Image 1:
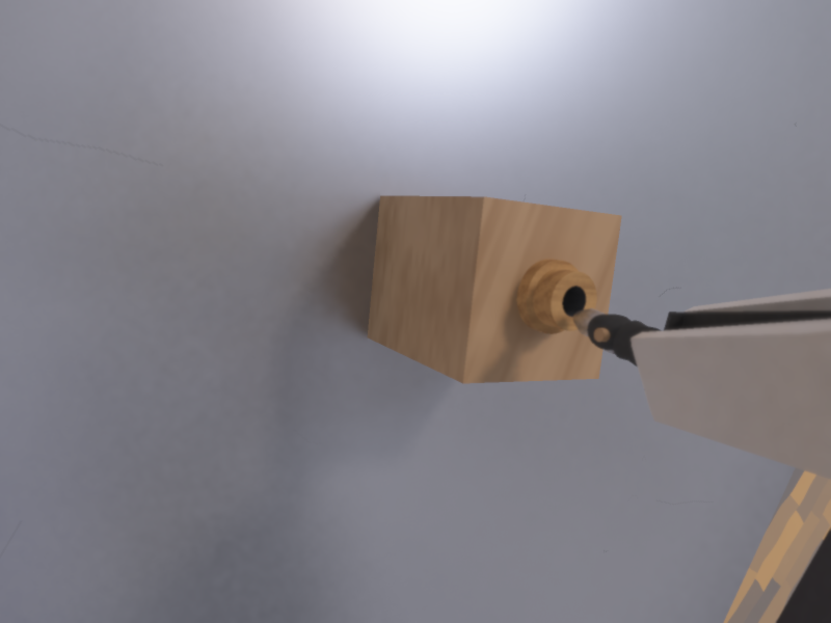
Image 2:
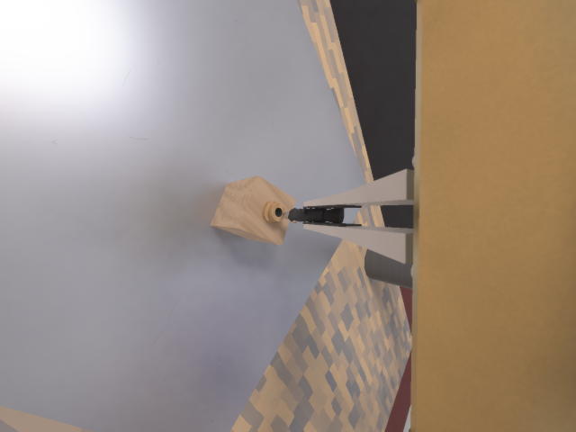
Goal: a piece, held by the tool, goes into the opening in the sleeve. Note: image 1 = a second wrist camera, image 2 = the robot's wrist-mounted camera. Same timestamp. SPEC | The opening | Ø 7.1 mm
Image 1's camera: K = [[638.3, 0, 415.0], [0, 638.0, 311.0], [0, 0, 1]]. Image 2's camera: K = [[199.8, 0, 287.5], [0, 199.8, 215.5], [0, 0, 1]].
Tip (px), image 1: (578, 317)
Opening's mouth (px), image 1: (574, 301)
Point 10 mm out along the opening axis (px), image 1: (606, 308)
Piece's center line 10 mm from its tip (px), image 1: (611, 331)
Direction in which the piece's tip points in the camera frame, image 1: [-0.51, -0.31, 0.80]
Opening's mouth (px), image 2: (278, 212)
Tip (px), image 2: (283, 215)
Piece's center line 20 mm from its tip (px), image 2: (305, 215)
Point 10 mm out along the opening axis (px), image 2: (287, 212)
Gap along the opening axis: 2.9 mm
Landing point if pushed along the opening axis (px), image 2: (281, 215)
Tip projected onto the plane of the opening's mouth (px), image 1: (569, 315)
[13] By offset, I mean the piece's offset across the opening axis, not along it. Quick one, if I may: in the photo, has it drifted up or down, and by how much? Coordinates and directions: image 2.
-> Down, 2.1 mm
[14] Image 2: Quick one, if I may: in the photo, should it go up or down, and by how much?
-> Up, 2.1 mm
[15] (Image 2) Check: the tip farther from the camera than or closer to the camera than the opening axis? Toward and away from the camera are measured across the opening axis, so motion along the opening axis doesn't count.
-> Farther
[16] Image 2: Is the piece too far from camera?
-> Yes
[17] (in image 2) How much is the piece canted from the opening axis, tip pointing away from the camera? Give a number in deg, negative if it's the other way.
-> -9
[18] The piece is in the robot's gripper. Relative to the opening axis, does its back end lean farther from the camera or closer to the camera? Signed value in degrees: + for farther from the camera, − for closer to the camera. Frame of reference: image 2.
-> 9
